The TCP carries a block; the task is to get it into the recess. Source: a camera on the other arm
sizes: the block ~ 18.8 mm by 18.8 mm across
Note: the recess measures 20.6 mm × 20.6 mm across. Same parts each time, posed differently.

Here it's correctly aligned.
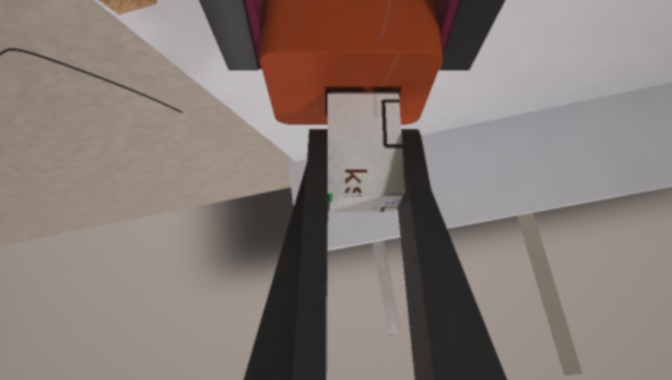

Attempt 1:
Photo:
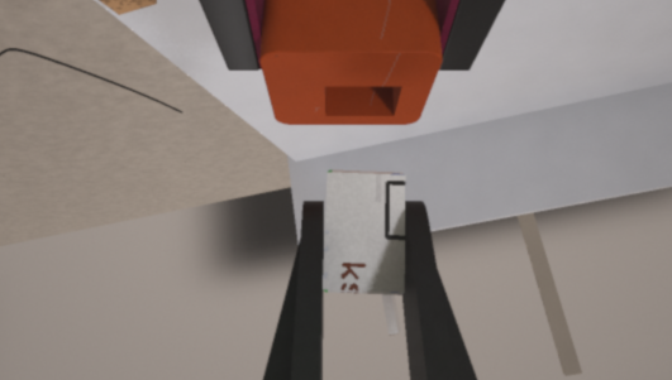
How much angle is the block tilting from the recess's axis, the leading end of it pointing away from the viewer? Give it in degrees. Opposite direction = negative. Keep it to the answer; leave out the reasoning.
-14
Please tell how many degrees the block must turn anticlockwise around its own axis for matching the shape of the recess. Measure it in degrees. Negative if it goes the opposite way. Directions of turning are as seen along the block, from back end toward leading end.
0
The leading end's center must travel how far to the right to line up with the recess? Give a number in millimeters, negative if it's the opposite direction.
0
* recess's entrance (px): (361, 102)
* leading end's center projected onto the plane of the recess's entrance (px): (362, 96)

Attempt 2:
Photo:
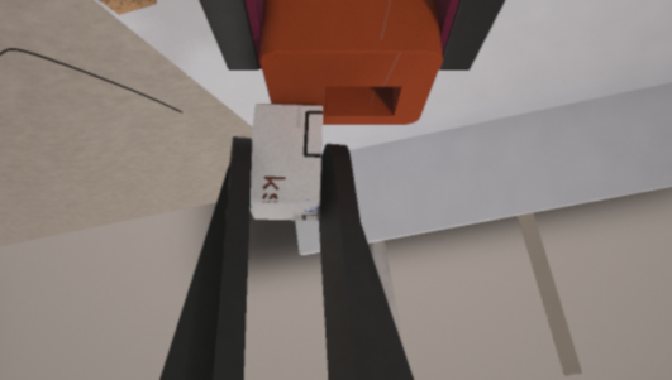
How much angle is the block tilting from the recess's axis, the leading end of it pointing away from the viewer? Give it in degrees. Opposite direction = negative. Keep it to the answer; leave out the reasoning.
+2
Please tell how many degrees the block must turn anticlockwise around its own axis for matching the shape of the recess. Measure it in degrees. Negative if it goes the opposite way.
+1
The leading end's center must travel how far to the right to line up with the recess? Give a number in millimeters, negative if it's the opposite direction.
+20
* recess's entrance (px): (361, 102)
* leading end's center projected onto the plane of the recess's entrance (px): (290, 111)

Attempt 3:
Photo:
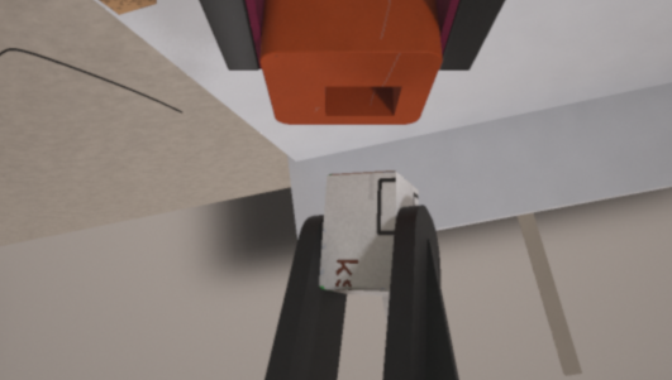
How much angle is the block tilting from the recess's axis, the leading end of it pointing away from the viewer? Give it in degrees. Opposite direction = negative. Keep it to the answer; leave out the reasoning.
-1
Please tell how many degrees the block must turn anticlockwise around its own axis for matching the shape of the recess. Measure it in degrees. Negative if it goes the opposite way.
-25
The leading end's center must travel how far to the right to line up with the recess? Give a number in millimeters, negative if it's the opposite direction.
-3
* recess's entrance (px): (361, 102)
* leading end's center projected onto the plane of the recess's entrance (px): (371, 104)

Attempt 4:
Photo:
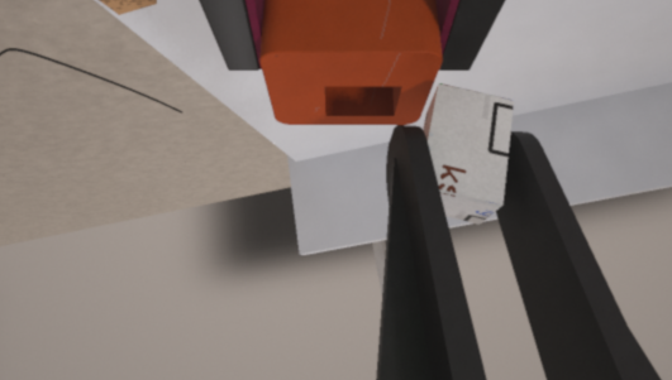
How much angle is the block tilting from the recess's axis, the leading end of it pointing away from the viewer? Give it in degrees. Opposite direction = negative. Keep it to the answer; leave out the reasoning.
+3
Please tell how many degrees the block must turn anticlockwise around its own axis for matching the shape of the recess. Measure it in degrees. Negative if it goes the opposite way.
0
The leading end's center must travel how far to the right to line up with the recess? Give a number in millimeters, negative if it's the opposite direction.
-28
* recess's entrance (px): (361, 102)
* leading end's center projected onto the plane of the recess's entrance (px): (465, 89)

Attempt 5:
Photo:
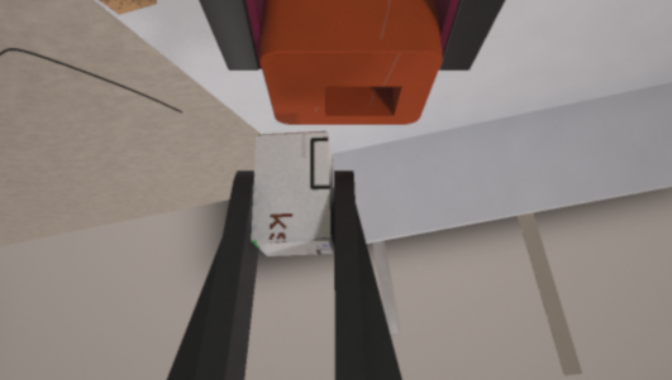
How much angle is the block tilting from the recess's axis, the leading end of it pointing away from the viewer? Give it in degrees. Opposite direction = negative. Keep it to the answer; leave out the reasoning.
+1
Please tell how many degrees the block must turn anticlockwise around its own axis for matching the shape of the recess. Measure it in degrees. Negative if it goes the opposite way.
-4
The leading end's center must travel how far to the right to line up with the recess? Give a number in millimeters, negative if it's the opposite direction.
+18
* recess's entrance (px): (361, 102)
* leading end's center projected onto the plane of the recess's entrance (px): (297, 104)

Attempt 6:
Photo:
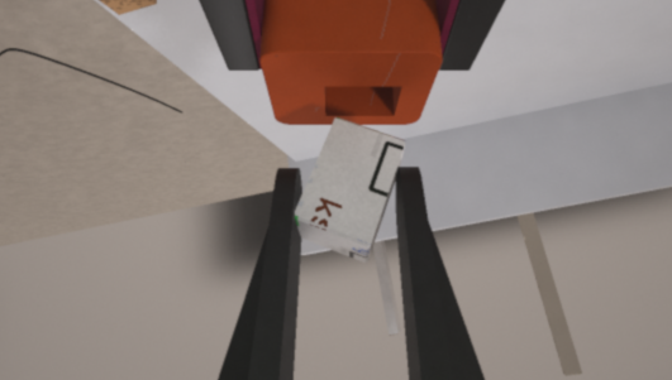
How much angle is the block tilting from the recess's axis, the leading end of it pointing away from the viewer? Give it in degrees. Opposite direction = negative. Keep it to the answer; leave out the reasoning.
+5
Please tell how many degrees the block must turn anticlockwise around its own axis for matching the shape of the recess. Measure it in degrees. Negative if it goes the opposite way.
-2
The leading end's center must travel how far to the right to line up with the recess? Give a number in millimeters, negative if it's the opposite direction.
-2
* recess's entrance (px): (361, 102)
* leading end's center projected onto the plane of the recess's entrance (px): (368, 97)

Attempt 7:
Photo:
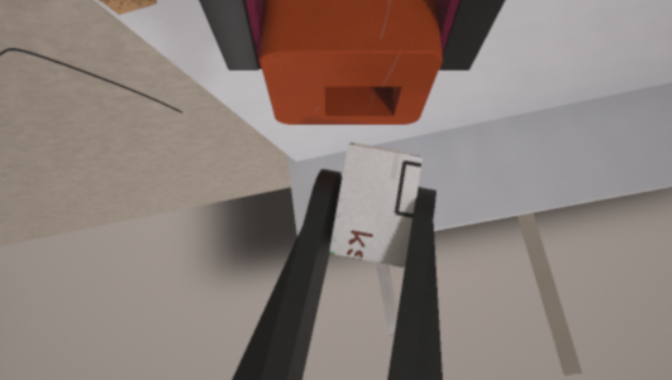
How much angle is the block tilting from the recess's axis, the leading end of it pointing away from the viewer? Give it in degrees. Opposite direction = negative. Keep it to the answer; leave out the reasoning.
-19
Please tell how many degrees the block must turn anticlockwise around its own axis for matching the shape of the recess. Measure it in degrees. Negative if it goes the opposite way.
-1
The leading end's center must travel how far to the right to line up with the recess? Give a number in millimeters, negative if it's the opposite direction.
-6
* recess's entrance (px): (361, 102)
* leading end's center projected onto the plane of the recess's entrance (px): (381, 100)
